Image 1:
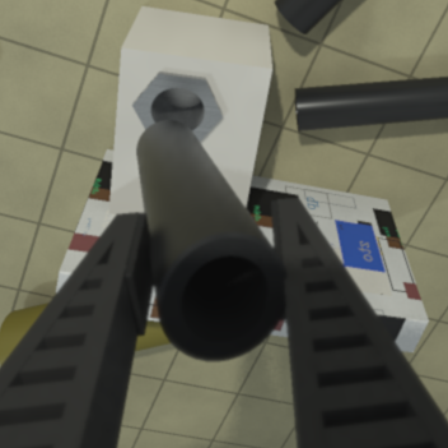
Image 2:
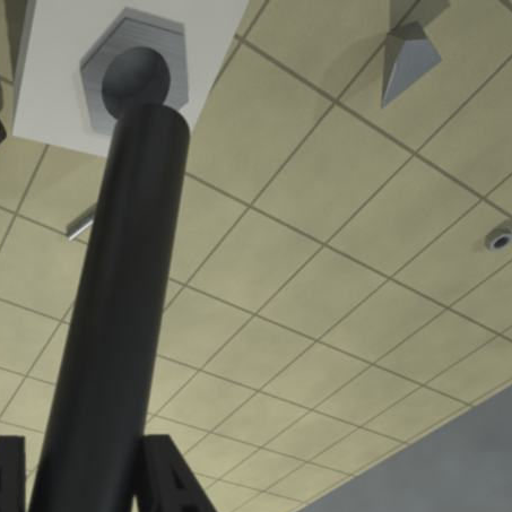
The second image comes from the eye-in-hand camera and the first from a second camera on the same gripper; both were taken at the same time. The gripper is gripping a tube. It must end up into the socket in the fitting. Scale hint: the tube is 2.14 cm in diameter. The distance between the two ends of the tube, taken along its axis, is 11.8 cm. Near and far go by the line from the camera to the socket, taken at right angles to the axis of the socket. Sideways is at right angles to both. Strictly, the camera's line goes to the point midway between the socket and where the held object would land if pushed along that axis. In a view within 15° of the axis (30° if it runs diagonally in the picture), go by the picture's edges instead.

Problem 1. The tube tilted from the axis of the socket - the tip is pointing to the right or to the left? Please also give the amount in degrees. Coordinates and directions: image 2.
22° right

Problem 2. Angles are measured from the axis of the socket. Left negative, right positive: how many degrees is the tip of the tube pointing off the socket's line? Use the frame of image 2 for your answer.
22°

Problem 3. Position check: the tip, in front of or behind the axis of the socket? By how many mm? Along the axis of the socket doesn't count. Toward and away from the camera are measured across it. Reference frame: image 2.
2.1 mm behind

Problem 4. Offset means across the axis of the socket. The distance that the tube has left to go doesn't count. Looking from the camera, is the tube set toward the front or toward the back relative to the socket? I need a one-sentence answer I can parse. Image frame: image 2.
It is set toward the back.

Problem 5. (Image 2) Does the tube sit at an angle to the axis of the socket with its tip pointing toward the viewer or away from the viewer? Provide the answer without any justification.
Toward

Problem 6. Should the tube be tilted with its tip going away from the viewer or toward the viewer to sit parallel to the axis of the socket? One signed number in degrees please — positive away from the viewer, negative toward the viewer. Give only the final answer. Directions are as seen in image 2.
11
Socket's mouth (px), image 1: (177, 111)
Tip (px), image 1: (167, 149)
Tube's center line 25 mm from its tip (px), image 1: (173, 166)
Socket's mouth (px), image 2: (135, 86)
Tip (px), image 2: (150, 138)
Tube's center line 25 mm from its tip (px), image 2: (137, 209)
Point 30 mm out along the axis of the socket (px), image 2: (151, 125)
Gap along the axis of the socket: 31.8 mm
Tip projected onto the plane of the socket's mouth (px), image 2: (134, 95)
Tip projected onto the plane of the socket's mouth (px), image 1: (177, 105)

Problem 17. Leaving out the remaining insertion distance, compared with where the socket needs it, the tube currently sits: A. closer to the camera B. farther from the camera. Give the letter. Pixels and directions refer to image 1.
A

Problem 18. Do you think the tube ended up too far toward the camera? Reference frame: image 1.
Yes
